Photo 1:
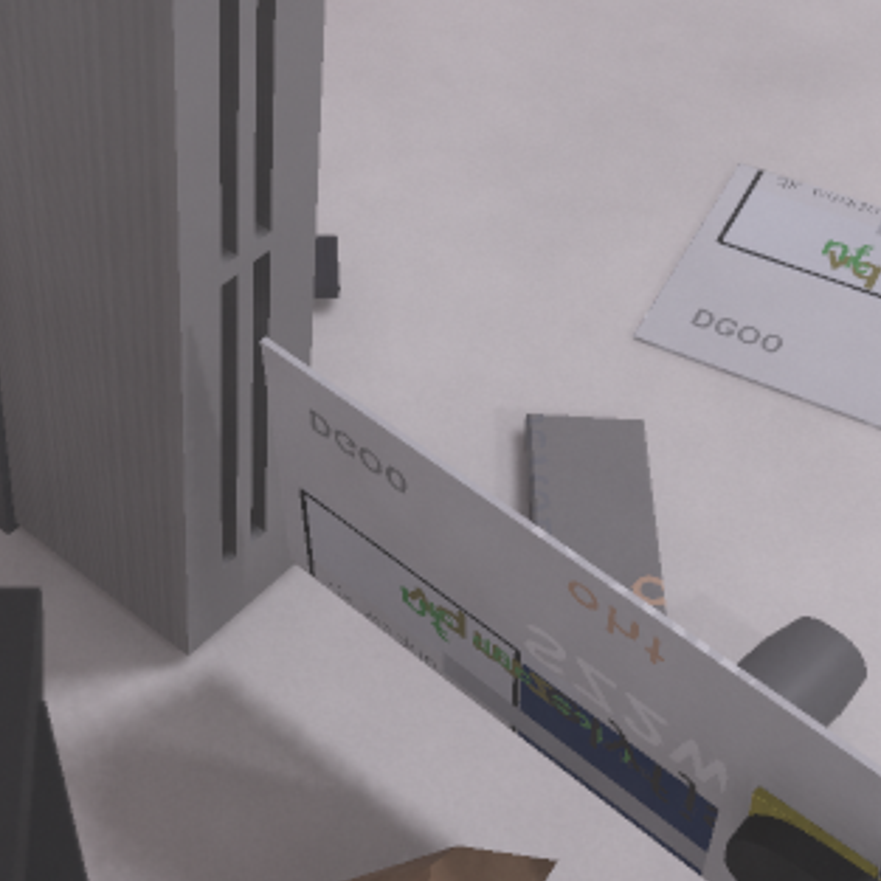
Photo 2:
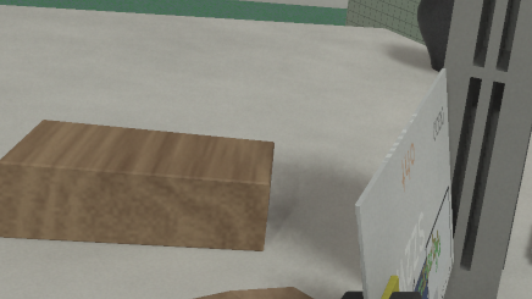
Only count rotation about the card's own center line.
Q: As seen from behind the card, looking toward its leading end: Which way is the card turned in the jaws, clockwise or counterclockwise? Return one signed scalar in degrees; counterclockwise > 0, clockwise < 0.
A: 0.0
